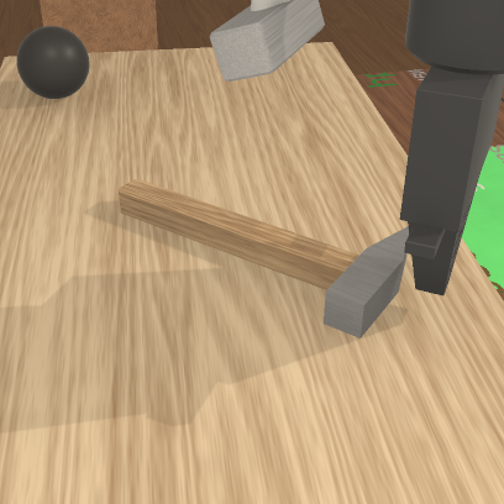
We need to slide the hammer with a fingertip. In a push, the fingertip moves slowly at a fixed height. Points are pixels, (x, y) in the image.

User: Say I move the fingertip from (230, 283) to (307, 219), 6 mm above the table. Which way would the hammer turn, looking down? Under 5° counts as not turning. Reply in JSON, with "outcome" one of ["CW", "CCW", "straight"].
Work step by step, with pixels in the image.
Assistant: In the image, it goes mostly right.
The center of mass is at (354, 276). Projected to the push's height, it's at (353, 281).
The push's line passes above the center of mass.
Pushing right, above the center of mass, turns it clockwise.
Answer: {"outcome": "CW"}
